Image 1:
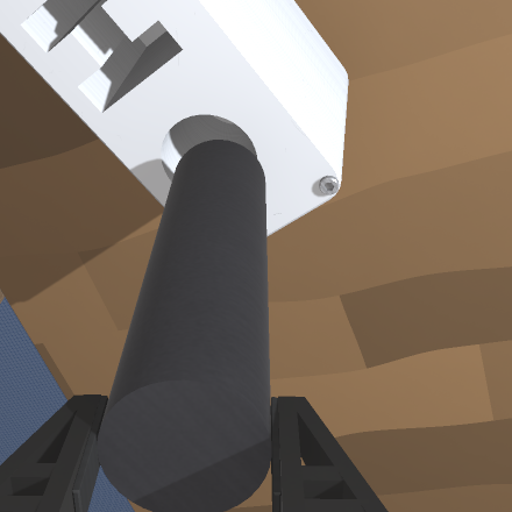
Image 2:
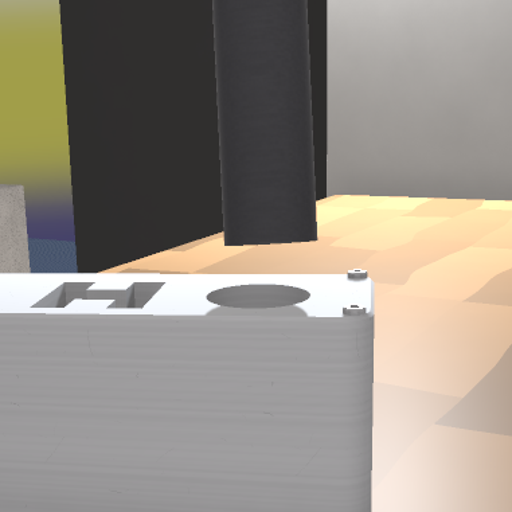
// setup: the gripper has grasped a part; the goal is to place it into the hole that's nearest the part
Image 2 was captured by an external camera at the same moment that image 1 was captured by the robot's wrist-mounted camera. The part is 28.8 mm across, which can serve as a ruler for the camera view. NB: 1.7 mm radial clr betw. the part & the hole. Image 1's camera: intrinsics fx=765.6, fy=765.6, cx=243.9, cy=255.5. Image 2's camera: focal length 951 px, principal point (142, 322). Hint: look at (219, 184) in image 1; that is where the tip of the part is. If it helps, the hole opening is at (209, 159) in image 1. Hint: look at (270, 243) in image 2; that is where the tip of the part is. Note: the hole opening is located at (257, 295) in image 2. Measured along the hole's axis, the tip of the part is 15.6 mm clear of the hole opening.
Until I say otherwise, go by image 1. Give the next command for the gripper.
Swing the part's back end 4° left and 11° away from the camera, pivoting on its leading end. Move the part 6 mm left and 2 mm away from the camera. Then push it straight in.
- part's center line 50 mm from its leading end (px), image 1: (210, 254)
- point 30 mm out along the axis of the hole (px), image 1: (191, 207)
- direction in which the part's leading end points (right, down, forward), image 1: [0.02, -0.44, 0.90]
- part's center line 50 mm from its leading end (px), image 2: (263, 80)
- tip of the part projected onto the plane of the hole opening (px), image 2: (271, 292)
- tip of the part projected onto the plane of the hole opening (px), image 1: (227, 160)
